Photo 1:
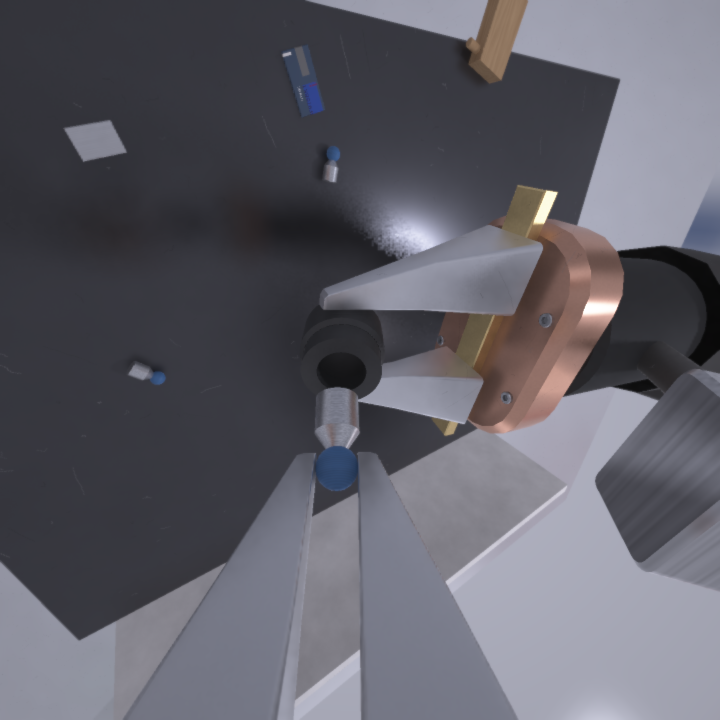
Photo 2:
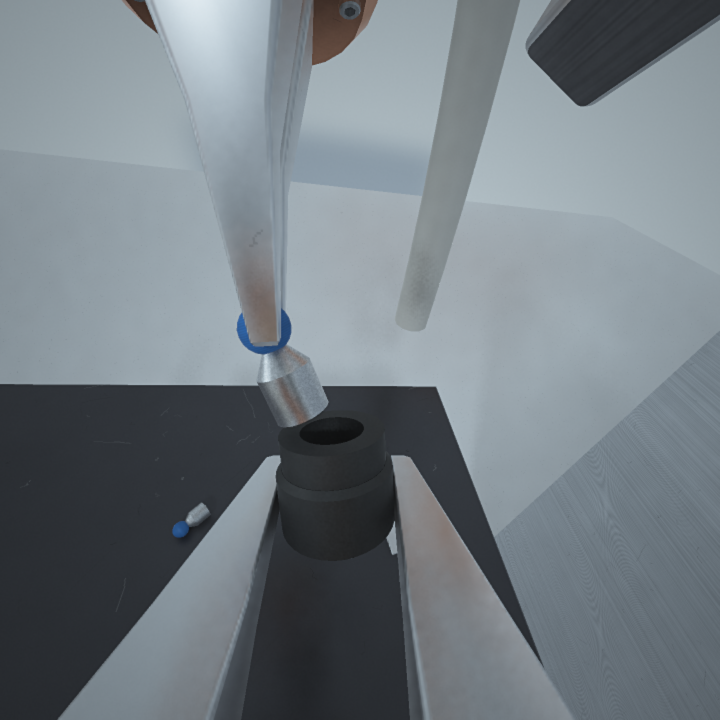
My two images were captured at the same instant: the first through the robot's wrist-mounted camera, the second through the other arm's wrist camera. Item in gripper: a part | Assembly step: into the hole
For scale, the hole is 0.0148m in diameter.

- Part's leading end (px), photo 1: [337, 397]
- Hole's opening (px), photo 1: [341, 372]
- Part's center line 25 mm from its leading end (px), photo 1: [337, 483]
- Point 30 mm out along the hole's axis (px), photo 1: [337, 455]
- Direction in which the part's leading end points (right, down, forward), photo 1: [-0.04, -0.80, 0.59]
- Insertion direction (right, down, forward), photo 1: [-0.02, -0.59, 0.81]
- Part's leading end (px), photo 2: [303, 413]
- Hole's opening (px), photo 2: [331, 429]
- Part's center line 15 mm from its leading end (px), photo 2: [276, 354]
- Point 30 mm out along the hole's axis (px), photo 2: [321, 297]
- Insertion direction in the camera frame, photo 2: [0.06, 0.97, 0.22]
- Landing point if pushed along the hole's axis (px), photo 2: [305, 430]
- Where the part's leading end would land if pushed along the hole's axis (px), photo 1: [337, 388]

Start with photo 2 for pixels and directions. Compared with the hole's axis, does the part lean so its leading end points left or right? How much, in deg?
Right, 17 degrees

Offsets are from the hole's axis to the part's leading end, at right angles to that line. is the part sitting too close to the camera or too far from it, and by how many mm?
too far from the camera, 1.4 mm

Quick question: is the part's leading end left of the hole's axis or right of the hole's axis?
Left

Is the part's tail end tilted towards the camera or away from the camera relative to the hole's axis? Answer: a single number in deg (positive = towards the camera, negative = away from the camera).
1

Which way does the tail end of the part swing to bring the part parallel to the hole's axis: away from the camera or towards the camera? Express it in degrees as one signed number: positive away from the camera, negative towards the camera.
1

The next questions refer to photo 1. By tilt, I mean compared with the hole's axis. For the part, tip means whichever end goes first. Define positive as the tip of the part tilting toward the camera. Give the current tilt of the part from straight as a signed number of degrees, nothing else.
17
